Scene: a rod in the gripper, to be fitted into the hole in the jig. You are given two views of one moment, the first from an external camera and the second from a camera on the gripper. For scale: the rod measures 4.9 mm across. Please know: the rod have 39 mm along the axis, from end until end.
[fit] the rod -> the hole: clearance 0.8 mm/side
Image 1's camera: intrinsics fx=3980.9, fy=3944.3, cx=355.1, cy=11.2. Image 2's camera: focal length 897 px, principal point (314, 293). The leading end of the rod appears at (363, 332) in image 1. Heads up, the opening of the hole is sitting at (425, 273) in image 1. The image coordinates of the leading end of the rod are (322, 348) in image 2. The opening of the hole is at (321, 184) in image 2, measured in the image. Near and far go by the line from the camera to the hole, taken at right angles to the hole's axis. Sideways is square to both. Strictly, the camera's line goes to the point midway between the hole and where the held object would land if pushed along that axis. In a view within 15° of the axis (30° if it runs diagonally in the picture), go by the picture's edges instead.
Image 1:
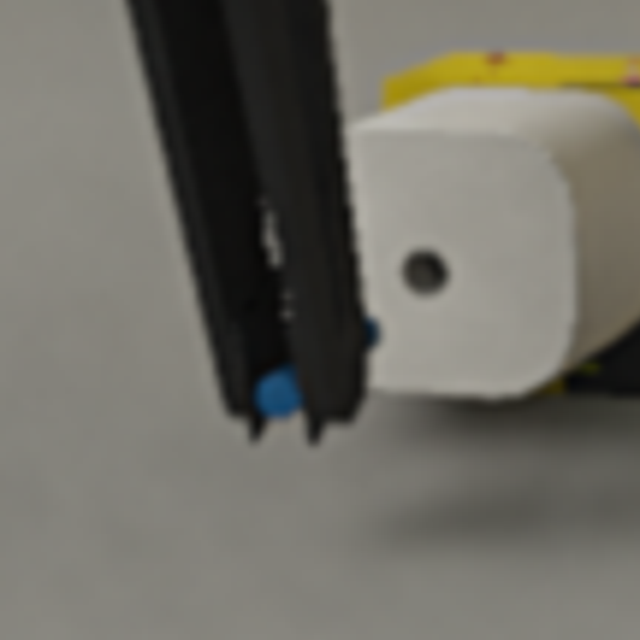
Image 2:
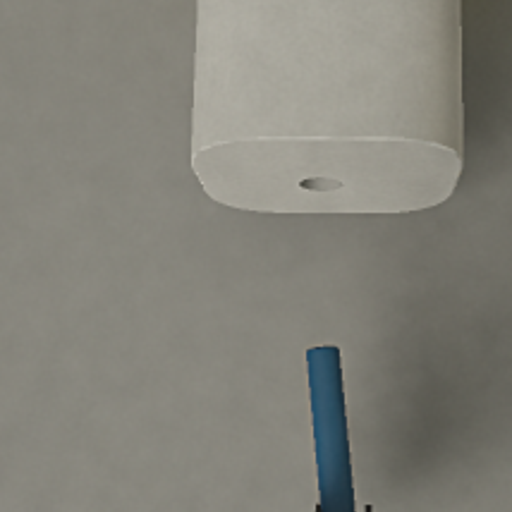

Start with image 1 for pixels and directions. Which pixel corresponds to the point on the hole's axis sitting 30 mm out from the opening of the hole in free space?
(341, 316)

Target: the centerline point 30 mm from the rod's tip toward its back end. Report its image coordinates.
(299, 382)

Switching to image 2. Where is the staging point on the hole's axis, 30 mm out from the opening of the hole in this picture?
(317, 387)

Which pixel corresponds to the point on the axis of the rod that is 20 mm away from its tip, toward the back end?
(335, 487)

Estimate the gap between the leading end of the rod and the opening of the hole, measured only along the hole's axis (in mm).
24.0 mm

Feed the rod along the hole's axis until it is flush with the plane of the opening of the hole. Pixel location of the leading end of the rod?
(324, 190)

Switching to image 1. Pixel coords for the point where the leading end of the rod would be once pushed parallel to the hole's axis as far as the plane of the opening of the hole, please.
(429, 297)

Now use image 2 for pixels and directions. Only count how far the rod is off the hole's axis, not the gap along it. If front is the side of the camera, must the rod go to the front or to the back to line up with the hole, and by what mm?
To the front, 3.1 mm.

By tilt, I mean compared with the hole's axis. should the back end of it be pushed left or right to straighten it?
left

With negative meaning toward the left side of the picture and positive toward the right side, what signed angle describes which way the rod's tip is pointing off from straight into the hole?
-6°

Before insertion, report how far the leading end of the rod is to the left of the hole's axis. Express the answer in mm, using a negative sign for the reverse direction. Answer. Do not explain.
-0.6

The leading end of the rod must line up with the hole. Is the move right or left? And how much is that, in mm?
Left, 0.6 mm

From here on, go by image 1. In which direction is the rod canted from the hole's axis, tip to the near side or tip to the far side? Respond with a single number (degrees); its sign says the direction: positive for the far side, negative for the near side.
6

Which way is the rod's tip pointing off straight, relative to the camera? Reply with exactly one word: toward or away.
away
